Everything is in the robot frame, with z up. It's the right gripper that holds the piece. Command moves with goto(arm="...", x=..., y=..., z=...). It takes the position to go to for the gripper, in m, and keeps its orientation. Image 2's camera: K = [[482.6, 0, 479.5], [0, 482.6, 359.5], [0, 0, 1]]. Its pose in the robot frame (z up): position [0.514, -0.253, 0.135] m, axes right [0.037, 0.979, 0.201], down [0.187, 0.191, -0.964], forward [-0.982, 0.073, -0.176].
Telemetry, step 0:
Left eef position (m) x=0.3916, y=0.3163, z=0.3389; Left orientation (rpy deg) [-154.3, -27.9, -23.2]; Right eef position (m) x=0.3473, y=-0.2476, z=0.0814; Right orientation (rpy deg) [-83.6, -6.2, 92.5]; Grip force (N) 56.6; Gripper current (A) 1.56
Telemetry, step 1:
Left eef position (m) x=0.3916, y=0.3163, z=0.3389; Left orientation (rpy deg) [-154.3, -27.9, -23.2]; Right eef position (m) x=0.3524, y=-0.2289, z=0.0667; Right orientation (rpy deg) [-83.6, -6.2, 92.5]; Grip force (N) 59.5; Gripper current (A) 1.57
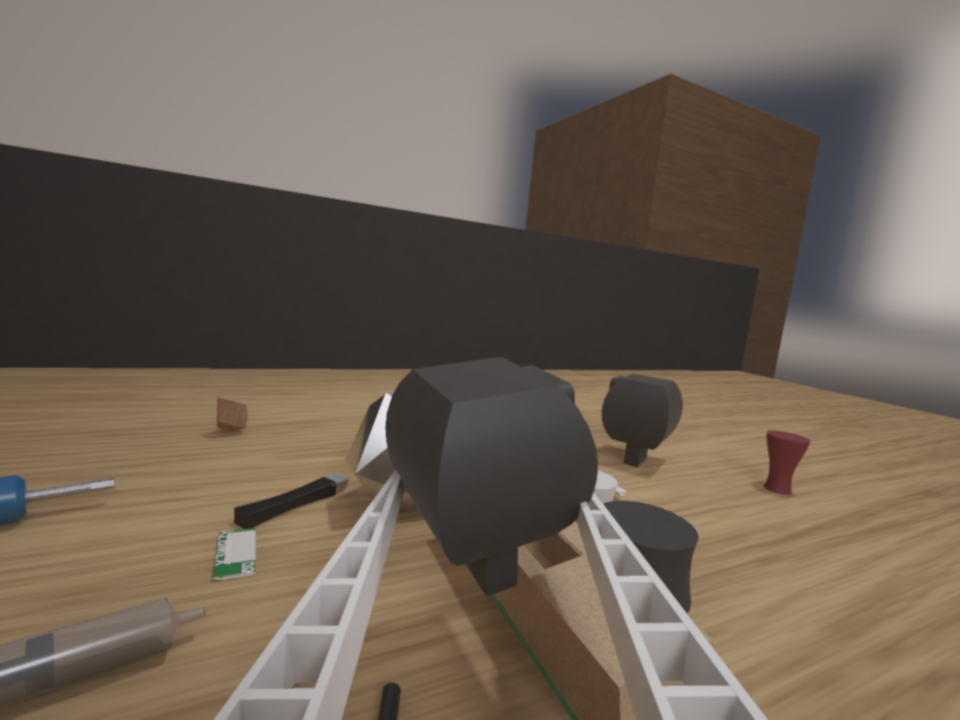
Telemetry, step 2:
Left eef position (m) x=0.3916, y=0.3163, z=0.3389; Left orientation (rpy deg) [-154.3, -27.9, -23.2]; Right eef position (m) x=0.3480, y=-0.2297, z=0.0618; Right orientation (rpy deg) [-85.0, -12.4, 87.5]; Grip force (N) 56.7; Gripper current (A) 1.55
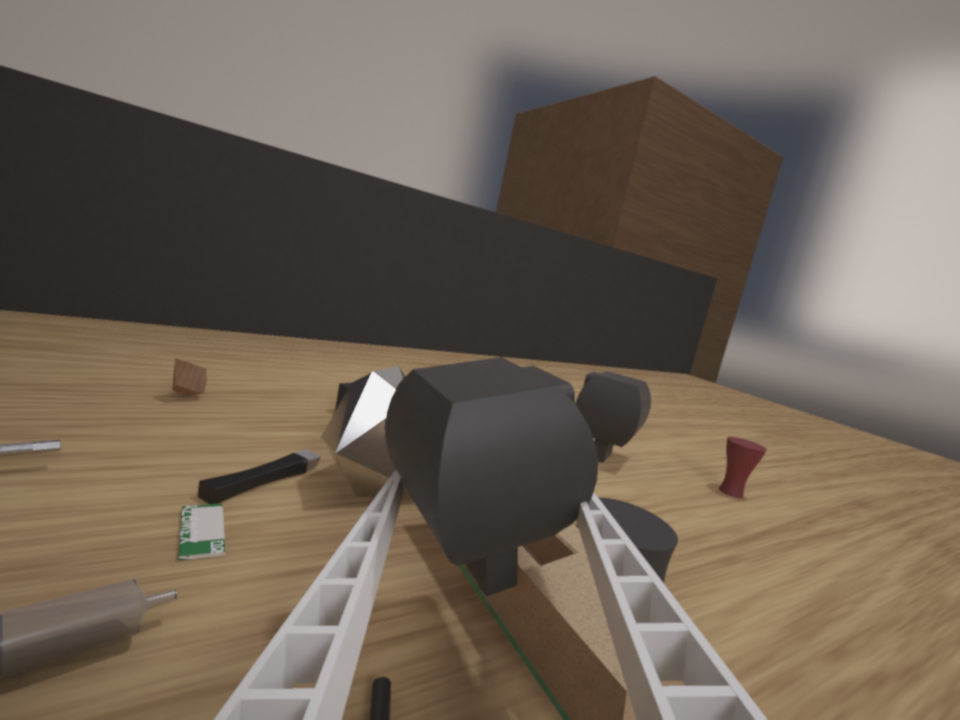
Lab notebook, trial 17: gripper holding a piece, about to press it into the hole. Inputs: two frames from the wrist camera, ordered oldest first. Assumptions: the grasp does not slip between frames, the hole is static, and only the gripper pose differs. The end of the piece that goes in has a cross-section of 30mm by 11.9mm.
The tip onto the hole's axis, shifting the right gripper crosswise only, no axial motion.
goto(arm="right", x=0.3274, y=-0.2090, z=0.0674)
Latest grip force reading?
56.7 N
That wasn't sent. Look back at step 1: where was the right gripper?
x=0.3524, y=-0.2289, z=0.0667
